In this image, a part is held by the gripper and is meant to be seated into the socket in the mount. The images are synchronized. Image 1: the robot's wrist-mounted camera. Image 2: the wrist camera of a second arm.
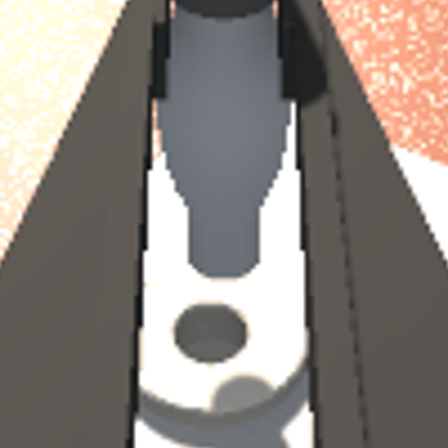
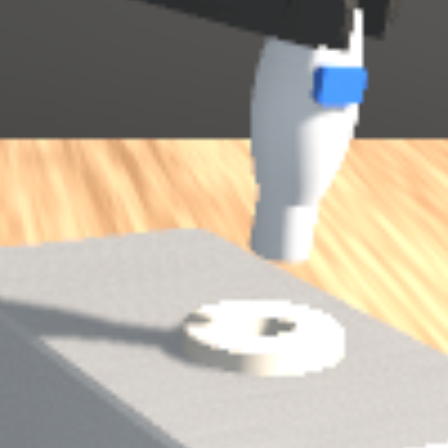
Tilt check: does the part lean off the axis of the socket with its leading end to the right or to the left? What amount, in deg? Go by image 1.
0°
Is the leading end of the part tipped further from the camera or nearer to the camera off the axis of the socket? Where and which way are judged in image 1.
nearer
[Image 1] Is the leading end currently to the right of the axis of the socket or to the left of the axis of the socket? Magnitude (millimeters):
right, 1.6 mm
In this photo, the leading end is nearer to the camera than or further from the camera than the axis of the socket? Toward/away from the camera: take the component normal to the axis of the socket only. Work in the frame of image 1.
further
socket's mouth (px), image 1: (211, 332)
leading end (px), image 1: (223, 256)
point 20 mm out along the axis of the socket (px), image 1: (208, 227)
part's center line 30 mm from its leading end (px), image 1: (223, 45)
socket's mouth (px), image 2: (262, 324)
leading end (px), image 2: (278, 252)
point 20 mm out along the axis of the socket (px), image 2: (268, 184)
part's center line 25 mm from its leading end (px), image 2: (310, 75)
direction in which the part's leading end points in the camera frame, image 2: [-0.18, 0.95, 0.25]
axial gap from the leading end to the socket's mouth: 11.3 mm
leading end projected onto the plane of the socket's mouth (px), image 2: (275, 331)
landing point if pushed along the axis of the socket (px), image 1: (224, 314)
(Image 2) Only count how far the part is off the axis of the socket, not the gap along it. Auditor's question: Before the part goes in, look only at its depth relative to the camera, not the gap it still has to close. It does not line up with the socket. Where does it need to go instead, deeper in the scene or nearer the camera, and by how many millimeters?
Deeper in the scene, 2.6 mm
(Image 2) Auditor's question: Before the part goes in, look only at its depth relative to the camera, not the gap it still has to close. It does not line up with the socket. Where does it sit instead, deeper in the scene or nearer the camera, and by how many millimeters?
Nearer the camera, 2.6 mm
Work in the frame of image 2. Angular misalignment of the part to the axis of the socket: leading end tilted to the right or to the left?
left
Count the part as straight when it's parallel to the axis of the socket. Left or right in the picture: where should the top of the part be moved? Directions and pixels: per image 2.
Left
